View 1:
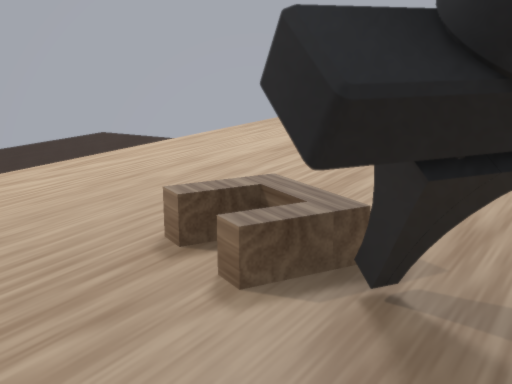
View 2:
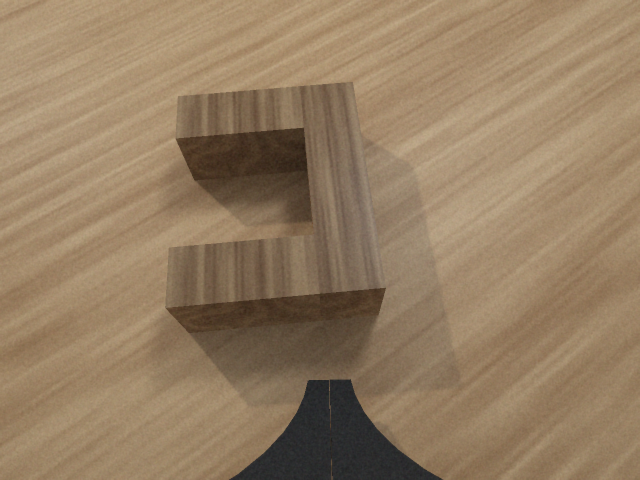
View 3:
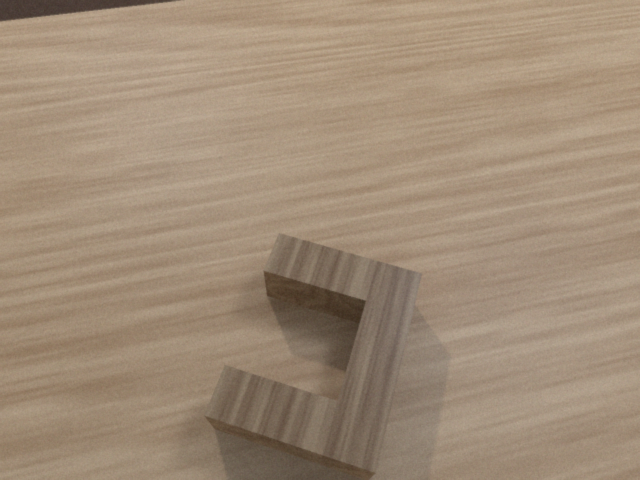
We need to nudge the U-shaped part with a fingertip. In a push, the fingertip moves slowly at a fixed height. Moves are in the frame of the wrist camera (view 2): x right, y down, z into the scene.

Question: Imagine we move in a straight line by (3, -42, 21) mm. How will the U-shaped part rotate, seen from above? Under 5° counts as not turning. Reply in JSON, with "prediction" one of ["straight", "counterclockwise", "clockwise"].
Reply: {"prediction": "counterclockwise"}

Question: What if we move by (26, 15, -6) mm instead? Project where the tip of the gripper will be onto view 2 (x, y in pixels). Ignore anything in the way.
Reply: (410, 451)

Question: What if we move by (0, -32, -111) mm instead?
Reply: (348, 454)
